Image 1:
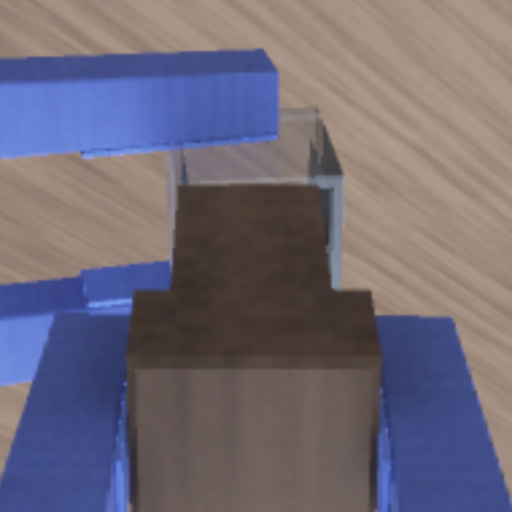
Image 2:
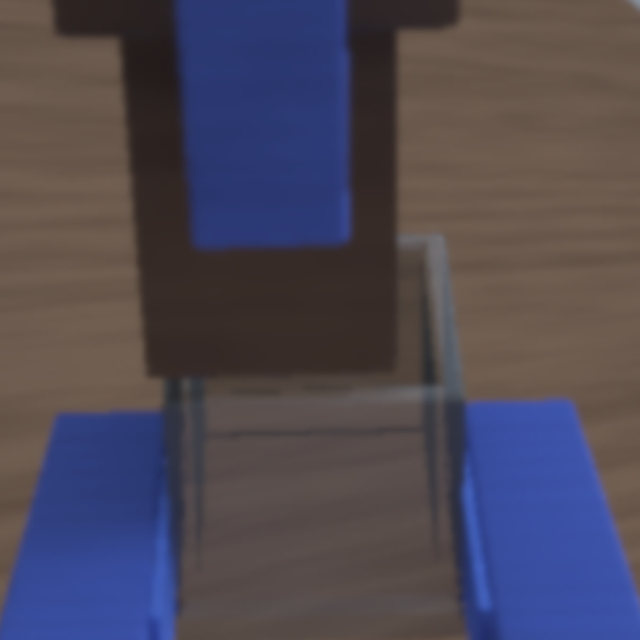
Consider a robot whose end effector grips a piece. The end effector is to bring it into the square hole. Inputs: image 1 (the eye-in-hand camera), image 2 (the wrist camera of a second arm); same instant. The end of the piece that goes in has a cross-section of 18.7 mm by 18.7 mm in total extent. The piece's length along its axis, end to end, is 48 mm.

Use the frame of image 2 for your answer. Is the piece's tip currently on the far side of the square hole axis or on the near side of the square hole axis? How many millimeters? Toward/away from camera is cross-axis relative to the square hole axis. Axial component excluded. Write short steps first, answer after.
Image 2: tip at [271, 301], square hole at [310, 312]
Image 1: tip at [248, 244], square hole at [260, 255]
Let g be the gap along the axis, d the offset away from image 2's camera, and s the offset to the right in image 2
s ≈ -3.1 mm
In image 2 it looks 0.9 mm out along the axis: 0.82 g + 0.57 d + 0.01 s = 0.9
In image 1 it looks -1.2 mm across the axis (right is positive): 0.98 d - 0.21 s = -1.2
Solving: g = 2.4 mm, d = -1.9 mm
So: near side, 1.9 mm
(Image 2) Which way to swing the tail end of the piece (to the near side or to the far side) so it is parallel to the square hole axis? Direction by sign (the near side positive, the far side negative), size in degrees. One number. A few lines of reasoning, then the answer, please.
If it were straight, the piece would be seen about 55° from end-on
It's seen about 50° from end-on
Its tail end leans 55 - 50 = 5° to the near side, so its tip points to the far side
So: -5
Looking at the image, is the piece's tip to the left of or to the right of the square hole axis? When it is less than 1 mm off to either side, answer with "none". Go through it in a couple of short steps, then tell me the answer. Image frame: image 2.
Tip at [271, 301], square hole at [310, 312]
Gap along the axis ≈ 2.5 mm
Pushed straight in, it lands at [272, 328]
Its miss has a component of 39.2 px left
Scale that way ≈ 12.61 px/mm
Offset = 39.2 / 12.61 = 3.1 mm
So: left
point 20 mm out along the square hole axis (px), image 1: [279, 333]
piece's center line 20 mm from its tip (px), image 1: [250, 324]
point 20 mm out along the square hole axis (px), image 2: [304, 93]
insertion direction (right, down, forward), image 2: [0.03, 0.90, 0.44]
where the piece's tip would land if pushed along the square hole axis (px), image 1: [246, 235]
